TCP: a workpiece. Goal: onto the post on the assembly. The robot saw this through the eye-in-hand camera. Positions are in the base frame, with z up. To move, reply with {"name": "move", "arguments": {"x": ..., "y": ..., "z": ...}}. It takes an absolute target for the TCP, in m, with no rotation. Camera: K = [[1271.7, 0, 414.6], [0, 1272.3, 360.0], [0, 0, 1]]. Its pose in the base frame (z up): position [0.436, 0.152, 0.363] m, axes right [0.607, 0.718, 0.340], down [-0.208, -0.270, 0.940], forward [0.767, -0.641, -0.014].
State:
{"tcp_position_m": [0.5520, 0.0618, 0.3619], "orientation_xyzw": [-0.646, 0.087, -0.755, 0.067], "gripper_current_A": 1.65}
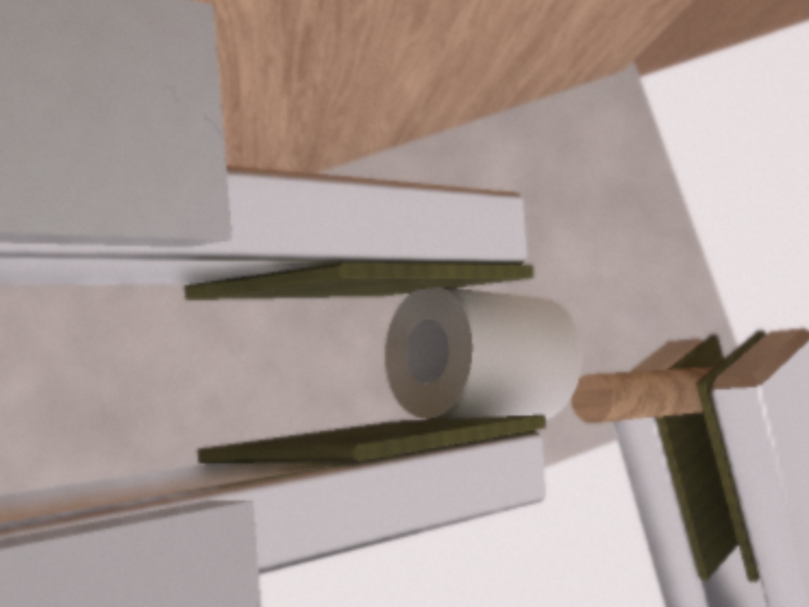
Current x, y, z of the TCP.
[0.5520, 0.0618, 0.3619]

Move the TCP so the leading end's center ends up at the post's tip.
{"name": "move", "arguments": {"x": 0.5653, "y": 0.0585, "z": 0.3694}}
